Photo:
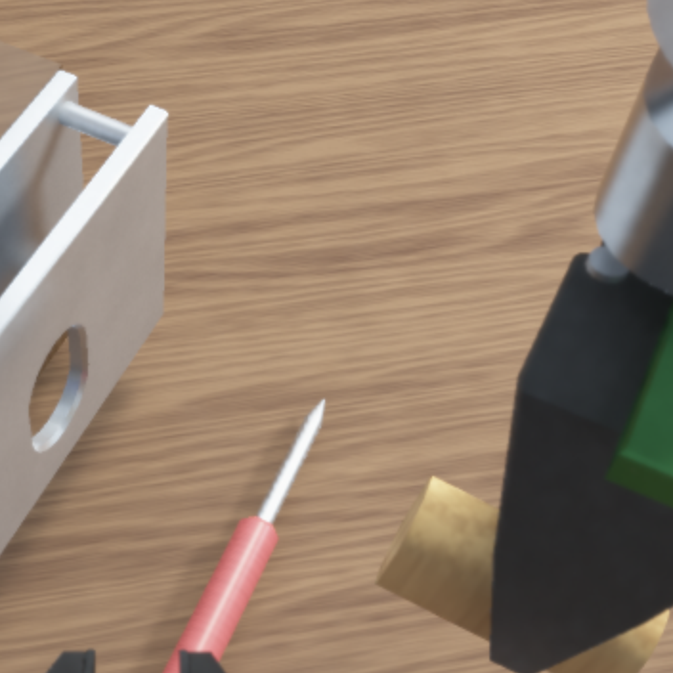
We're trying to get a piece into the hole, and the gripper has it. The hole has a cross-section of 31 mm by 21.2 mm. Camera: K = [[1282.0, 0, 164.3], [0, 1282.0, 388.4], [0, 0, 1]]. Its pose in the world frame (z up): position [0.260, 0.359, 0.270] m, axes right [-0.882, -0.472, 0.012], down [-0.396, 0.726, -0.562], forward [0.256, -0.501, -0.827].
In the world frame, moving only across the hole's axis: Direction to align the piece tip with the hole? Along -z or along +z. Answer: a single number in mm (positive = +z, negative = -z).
-3
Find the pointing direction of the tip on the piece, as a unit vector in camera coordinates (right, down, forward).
[-0.89, -0.44, 0.14]
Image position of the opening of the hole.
(59, 389)
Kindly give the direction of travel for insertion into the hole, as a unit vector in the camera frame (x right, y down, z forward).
[-0.88, -0.40, 0.26]
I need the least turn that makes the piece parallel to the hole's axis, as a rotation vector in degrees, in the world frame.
[0, 7, -2]
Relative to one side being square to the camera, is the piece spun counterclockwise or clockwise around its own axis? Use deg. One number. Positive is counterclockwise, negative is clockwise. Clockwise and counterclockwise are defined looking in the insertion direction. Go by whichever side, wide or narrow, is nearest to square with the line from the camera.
-32.4
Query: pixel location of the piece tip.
(402, 530)
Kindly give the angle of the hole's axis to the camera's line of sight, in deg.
70.9 degrees
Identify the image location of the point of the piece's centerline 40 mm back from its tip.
(596, 627)
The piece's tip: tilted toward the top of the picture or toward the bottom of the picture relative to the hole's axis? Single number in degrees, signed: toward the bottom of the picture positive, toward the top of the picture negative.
-1.8
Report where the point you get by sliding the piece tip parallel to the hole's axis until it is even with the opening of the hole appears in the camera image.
(62, 375)
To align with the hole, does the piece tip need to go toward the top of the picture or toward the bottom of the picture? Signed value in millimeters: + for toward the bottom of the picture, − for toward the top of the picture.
3
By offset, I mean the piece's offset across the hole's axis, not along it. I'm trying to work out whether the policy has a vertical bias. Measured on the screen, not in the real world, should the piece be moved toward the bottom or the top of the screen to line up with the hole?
Bottom
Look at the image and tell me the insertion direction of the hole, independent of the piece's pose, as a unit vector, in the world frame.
[1.00, 0.00, 0.00]
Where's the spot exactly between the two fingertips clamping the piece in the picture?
(530, 612)
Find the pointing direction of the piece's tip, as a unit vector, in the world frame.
[0.99, 0.03, 0.12]
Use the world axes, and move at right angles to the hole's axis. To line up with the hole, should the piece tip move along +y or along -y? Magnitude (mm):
+y, 1 mm
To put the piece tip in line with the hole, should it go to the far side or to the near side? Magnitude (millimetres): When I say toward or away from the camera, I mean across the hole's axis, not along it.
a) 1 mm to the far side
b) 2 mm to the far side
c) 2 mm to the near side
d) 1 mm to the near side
b
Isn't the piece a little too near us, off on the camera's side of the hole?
Yes
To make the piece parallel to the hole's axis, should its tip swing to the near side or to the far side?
Far side
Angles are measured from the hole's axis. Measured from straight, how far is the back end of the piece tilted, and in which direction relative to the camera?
6.9°, away from the camera
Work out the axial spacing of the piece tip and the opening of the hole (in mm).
76 mm
